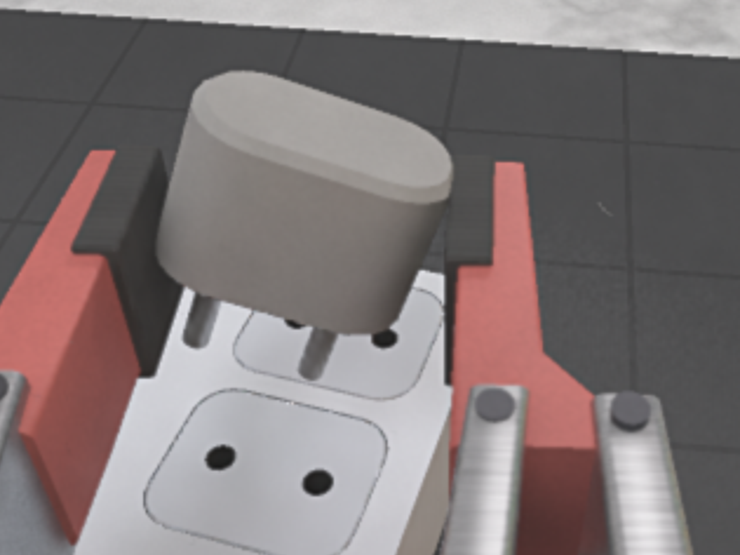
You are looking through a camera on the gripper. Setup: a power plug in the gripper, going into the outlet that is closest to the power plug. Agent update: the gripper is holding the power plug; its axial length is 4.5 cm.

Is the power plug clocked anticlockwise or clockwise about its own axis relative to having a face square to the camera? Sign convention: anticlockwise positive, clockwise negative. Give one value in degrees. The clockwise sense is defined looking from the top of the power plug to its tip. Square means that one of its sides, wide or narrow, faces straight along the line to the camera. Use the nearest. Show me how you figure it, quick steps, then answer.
Across its tip, its midline runs from [181, 338] to [321, 376]
Square to the camera, that would run from [182, 335] to [320, 378]
So it's rolled about 3° anticlockwise
Answer: +3
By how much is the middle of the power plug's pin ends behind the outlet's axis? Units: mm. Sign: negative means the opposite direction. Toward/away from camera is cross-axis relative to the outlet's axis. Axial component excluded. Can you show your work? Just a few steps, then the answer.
Tip at [252, 357], outlet at [268, 470]
Gap along the axis ≈ 30.0 mm
Pushed straight in, it lands at [273, 466]
Its miss has a component of 2.5 px away from the viewer
Scale that way ≈ 4.55 px/mm
Offset = 2.5 / 4.55 = 0.5 mm
Answer: +0.5
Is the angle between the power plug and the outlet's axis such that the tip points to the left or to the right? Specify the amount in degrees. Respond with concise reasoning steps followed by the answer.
Tip at [252, 357]
30 mm back along its center line: [303, 212]
If it were straight, that would be at [226, 219]
The difference has a component of 77.3 px to the right
At about 7.03 px/mm, that's 77.3 / 7.03 = 11.0 mm
Its top leans asin(11.0 / 30) = 22° that way, so its tip points to the left
Answer: 22 deg left
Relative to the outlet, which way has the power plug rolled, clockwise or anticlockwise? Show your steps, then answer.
Across its tip, its midline runs from [181, 338] to [321, 376]
Matched to the outlet, that would run from [188, 327] to [317, 387]
So it's rolled about 14° anticlockwise
Answer: Anticlockwise
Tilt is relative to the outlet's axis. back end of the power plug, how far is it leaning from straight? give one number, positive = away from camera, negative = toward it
+2°
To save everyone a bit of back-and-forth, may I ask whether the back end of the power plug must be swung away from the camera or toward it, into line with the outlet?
Toward
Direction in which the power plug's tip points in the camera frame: [-0.36, 0.78, 0.51]
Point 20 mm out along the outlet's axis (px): [255, 400]
